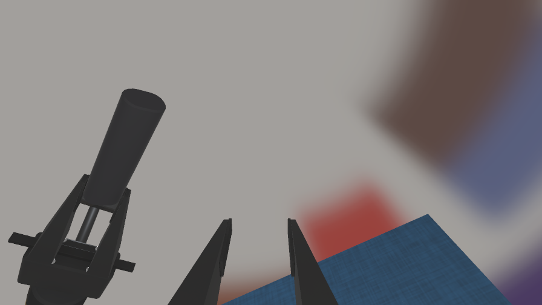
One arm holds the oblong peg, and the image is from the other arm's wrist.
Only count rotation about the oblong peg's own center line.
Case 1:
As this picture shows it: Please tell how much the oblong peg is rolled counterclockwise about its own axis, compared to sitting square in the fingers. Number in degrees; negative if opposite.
+21

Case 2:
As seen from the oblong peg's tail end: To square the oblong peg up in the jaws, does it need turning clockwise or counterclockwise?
Counterclockwise

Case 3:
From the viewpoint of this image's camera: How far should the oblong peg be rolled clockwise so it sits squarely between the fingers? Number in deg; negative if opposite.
+21
